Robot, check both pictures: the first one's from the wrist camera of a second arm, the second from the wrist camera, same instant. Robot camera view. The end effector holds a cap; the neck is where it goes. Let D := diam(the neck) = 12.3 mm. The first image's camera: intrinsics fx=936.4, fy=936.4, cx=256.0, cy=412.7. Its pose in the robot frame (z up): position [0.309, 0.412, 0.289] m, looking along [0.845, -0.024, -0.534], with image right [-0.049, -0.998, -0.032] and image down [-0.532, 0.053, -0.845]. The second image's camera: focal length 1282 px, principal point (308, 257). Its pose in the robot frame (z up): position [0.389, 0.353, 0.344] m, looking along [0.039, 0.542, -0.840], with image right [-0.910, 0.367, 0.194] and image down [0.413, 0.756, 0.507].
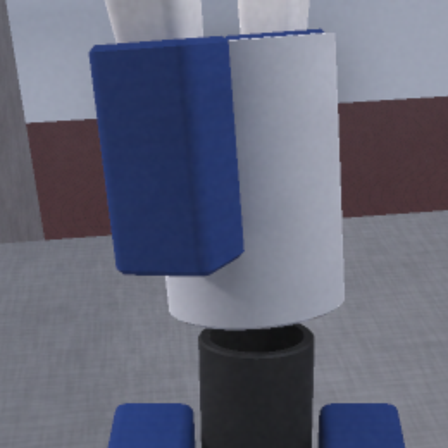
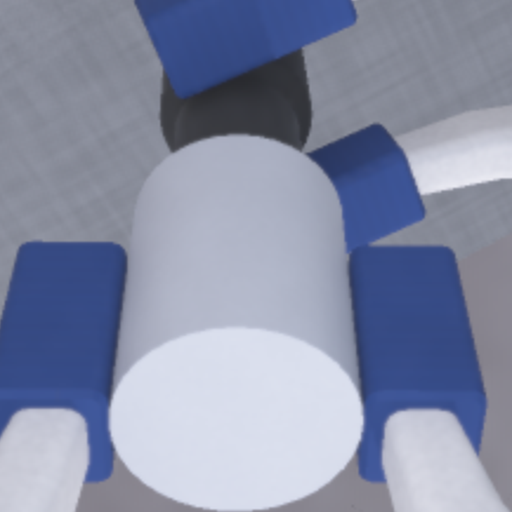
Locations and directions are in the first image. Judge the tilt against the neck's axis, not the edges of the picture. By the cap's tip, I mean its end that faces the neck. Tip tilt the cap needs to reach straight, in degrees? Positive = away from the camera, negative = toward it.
+3°
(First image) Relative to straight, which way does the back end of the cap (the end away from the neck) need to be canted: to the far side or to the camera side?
Camera side
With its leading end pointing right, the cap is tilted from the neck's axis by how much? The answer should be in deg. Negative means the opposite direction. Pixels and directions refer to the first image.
+4
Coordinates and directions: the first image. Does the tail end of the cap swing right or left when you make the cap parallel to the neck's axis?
Right
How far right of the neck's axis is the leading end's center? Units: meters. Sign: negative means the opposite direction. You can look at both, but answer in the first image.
0.000
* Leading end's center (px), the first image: (256, 304)
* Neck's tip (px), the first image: (256, 335)
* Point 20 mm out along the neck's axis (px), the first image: (256, 138)
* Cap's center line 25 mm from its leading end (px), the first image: (238, 46)
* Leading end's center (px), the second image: (238, 221)
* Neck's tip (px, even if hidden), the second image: (240, 203)
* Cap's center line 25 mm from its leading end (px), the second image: (236, 419)
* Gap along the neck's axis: 0.003 m
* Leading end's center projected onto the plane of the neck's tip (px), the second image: (238, 203)
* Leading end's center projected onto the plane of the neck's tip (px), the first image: (256, 334)
